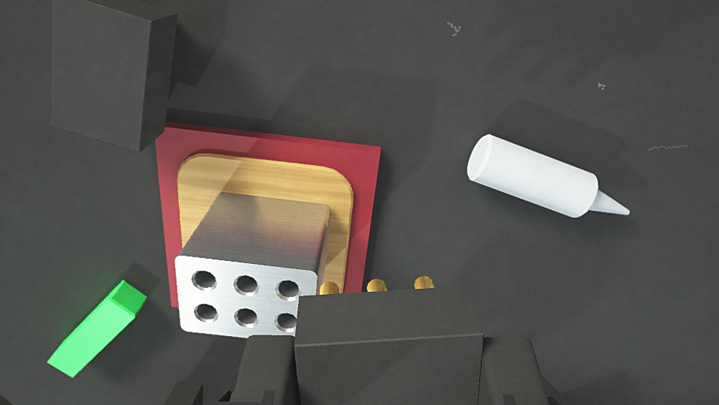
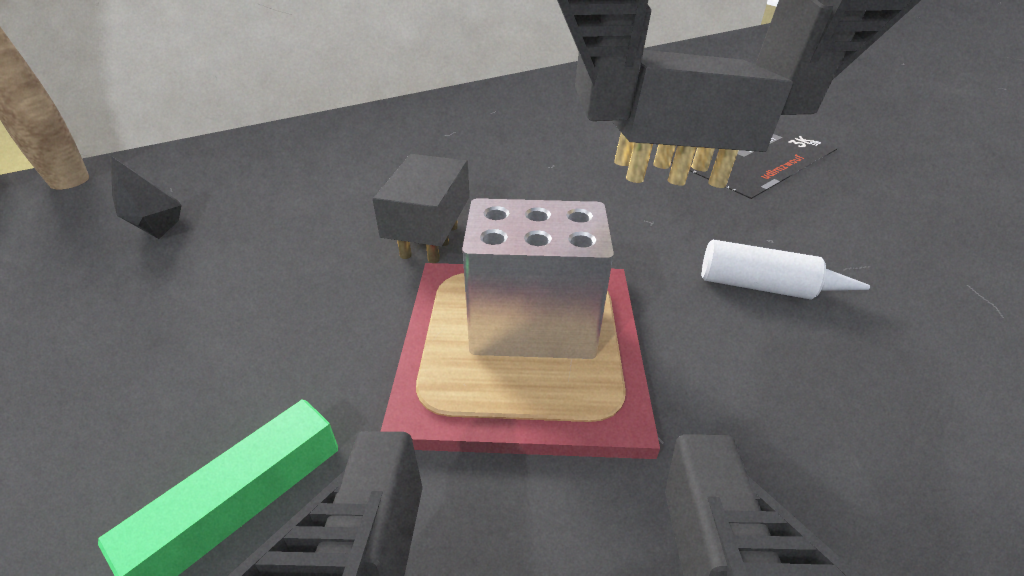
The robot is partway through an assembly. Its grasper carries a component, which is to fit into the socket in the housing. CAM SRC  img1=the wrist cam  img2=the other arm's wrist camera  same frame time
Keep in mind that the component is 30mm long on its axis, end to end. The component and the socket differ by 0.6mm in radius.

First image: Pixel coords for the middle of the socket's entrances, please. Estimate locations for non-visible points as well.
[246, 302]

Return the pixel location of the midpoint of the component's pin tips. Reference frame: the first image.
[377, 306]

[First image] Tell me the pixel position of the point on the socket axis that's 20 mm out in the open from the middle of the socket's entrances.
[226, 353]

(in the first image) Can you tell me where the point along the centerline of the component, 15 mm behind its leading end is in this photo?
[383, 344]

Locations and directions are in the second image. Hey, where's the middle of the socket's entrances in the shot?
[537, 225]

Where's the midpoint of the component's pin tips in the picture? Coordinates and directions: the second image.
[668, 173]

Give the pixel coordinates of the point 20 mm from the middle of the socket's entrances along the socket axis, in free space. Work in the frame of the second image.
[540, 160]

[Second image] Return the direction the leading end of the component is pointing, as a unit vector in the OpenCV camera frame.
[-0.11, 0.83, 0.55]

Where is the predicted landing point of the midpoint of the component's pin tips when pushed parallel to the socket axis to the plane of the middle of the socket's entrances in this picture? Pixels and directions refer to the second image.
[661, 205]

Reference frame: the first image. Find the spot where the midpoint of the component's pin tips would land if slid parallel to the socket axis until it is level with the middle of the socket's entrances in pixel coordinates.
[377, 281]

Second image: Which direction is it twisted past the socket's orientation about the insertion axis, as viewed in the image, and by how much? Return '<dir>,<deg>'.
counterclockwise,8

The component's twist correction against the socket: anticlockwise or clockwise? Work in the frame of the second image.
The twist correction is clockwise.

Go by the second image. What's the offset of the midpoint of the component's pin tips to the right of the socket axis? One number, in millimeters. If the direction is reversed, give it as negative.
34.2

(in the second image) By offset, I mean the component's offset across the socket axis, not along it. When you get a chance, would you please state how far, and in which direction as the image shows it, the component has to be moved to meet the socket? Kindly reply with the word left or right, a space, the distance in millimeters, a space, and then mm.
left 34.2 mm

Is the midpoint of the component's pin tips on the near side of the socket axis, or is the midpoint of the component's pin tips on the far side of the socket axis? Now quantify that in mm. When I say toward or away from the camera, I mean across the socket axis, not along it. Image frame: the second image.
18.7 mm to the far side

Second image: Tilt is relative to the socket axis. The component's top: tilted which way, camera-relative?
Away from the camera.

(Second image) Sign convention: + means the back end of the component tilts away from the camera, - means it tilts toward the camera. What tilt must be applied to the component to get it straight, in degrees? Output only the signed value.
-8

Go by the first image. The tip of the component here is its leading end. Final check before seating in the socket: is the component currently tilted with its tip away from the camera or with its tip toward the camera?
It is tilted with its tip 7° away from the camera.

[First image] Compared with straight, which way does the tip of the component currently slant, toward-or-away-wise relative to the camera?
Away from the camera
